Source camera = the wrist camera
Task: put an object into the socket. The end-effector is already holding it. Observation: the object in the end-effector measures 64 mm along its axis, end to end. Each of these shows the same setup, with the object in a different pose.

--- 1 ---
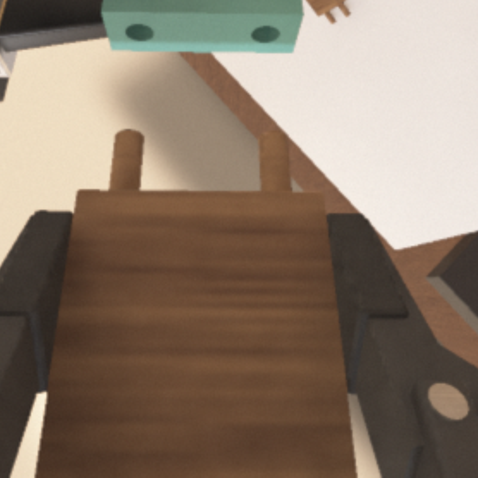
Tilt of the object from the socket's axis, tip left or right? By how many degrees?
0 deg

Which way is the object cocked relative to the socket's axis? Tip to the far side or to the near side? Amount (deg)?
0 deg

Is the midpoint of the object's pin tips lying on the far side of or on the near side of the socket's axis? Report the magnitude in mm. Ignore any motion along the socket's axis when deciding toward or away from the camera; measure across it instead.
0.0 mm

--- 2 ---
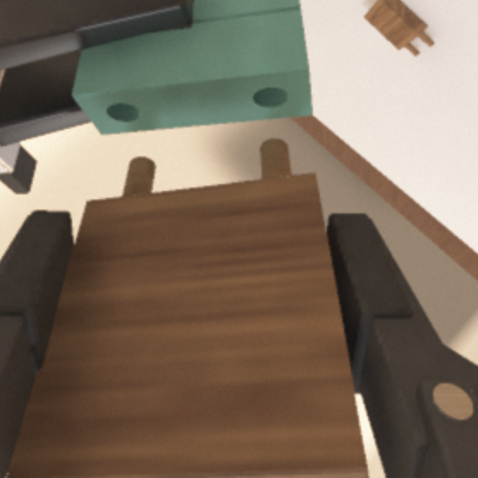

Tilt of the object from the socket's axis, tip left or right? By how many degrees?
2 deg right

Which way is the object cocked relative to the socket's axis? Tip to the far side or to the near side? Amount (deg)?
16 deg to the far side

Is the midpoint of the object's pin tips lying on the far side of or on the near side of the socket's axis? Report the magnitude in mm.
18.3 mm to the far side

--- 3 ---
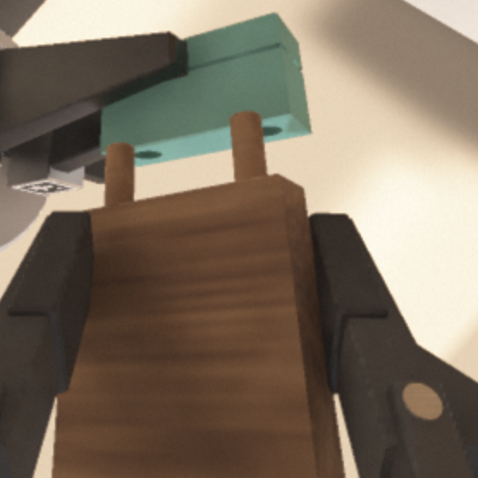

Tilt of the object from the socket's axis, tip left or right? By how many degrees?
0 deg

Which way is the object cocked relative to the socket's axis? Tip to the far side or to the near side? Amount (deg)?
1 deg to the far side

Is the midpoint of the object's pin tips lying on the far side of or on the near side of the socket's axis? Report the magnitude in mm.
11.2 mm to the near side

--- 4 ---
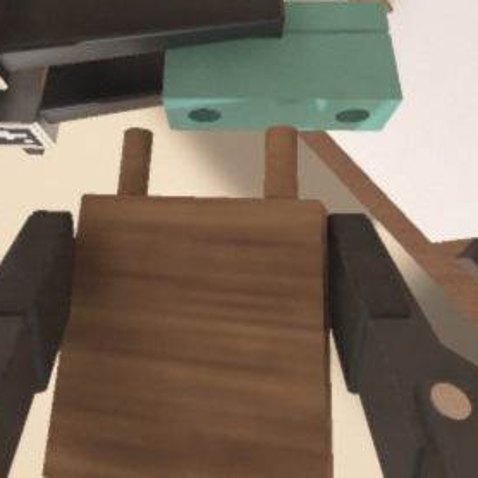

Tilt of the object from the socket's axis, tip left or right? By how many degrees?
3 deg right

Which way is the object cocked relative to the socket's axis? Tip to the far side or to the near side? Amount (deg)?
9 deg to the near side

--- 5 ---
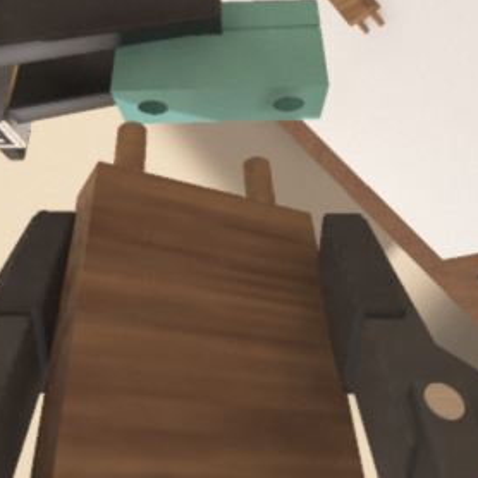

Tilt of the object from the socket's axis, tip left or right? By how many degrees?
2 deg left

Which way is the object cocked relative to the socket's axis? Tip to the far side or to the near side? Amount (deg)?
14 deg to the far side

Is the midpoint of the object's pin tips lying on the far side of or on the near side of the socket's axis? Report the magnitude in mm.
3.9 mm to the far side

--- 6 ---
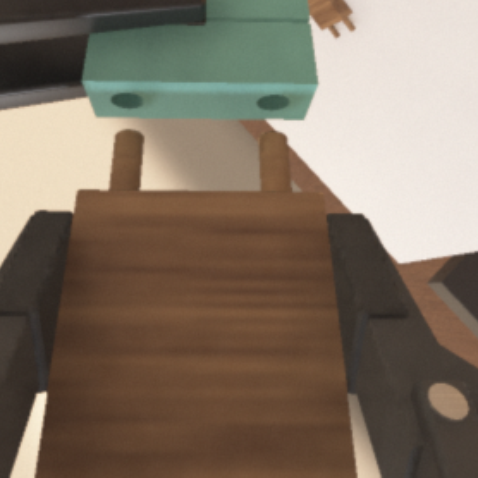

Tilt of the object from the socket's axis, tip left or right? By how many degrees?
0 deg

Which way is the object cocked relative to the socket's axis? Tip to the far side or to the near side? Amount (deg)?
0 deg

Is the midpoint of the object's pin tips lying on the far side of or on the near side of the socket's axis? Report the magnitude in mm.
6.1 mm to the far side

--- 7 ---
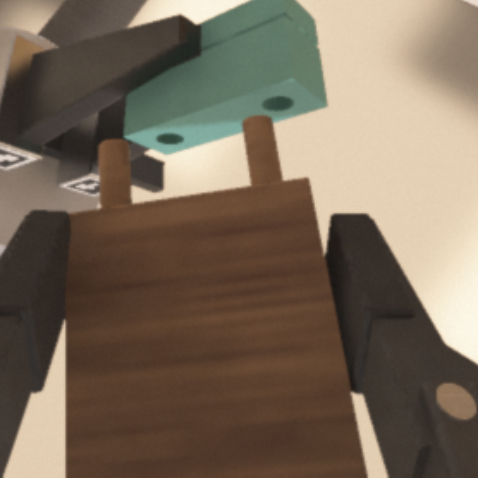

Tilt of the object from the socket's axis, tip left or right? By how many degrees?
6 deg left

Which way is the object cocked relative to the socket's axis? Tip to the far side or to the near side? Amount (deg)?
7 deg to the near side

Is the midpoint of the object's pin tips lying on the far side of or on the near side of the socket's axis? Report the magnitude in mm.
9.9 mm to the near side

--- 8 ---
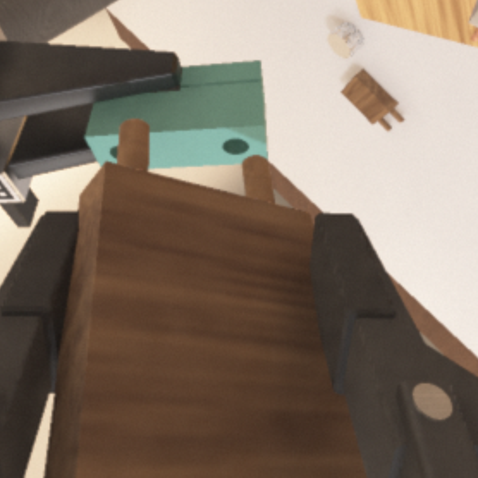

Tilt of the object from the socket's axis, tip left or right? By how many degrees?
6 deg left

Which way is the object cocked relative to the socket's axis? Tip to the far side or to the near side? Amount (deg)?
2 deg to the near side

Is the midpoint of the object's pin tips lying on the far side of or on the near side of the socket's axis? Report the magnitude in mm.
20.4 mm to the near side
